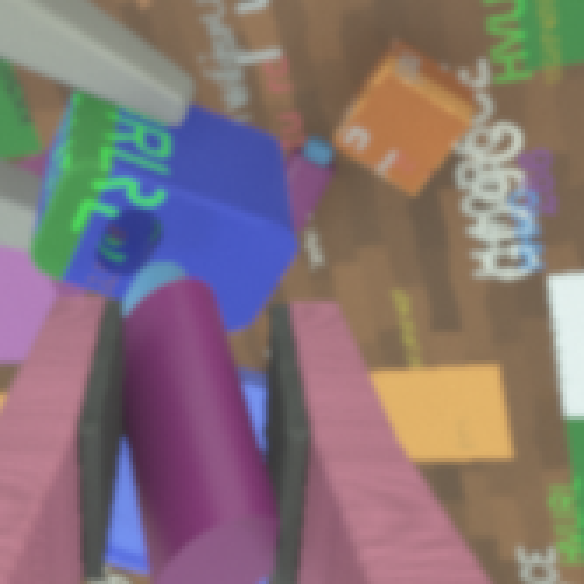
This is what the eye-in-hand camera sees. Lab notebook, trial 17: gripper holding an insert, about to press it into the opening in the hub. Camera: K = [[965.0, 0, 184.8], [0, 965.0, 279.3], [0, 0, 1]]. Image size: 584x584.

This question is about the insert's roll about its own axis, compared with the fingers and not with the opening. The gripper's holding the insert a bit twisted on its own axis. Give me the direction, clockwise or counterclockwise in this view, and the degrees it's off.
Clockwise, 23°

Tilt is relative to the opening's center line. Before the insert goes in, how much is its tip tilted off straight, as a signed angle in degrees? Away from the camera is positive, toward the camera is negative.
-4°

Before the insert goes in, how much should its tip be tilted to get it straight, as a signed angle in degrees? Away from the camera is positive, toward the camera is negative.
+4°

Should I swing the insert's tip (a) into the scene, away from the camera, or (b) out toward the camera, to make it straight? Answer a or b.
a

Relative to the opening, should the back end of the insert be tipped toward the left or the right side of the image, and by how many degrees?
Toward the left side, 11 degrees

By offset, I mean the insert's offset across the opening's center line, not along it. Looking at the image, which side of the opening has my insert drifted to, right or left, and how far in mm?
Right, 4 mm
